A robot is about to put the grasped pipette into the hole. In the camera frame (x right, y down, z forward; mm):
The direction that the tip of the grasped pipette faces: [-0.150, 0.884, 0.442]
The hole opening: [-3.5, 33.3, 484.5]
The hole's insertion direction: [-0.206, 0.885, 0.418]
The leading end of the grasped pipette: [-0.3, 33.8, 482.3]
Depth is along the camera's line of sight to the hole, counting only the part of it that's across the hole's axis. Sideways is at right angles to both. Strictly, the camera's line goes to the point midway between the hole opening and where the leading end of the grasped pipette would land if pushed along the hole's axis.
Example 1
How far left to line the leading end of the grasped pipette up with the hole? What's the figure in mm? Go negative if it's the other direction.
3.3
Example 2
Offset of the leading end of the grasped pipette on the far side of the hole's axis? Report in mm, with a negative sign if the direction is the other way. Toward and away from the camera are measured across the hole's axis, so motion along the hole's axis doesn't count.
-1.9
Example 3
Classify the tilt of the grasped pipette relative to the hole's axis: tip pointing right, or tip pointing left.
right
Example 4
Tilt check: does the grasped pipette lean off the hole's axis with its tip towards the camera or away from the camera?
away
